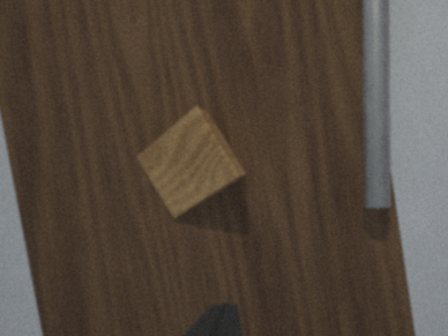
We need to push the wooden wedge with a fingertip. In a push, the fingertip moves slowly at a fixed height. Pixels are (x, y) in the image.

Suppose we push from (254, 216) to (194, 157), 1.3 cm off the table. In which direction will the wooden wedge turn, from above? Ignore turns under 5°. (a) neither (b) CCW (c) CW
a
